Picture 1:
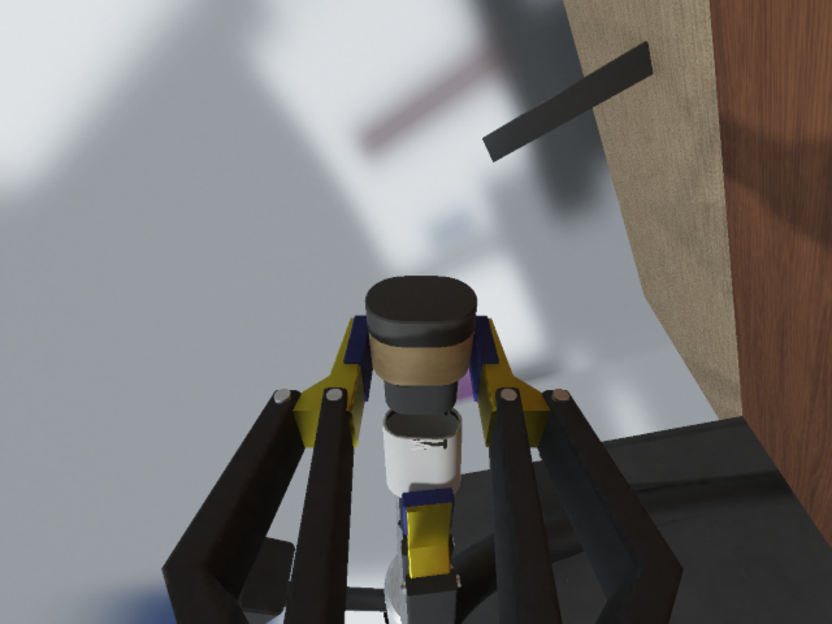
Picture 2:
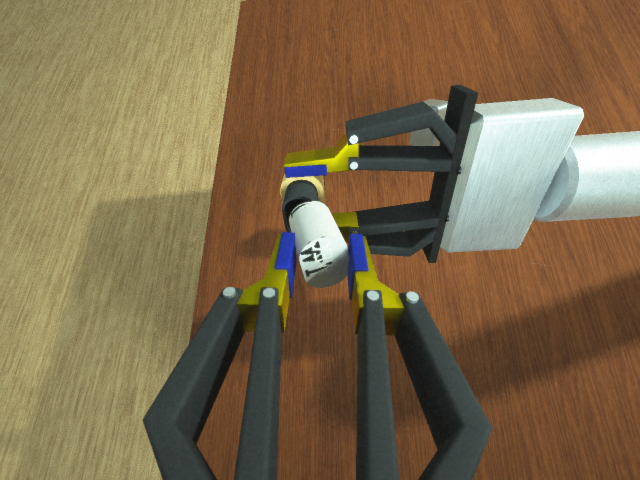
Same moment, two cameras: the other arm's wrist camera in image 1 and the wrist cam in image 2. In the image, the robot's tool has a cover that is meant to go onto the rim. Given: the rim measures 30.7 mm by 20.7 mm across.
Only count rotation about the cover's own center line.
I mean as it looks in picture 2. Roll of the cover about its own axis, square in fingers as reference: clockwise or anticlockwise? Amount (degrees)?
Anticlockwise, 10°
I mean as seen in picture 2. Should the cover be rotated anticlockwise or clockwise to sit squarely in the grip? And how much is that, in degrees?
Clockwise, 10°
